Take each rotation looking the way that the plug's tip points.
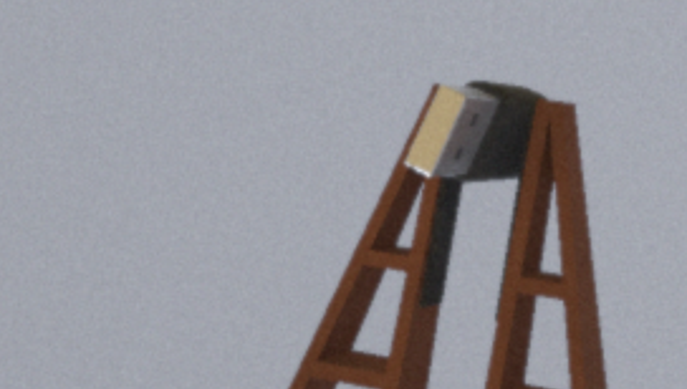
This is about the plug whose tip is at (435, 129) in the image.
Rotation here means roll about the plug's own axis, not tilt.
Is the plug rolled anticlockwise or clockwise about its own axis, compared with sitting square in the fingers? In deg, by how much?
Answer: 16.0° anticlockwise
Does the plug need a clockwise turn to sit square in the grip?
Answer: yes
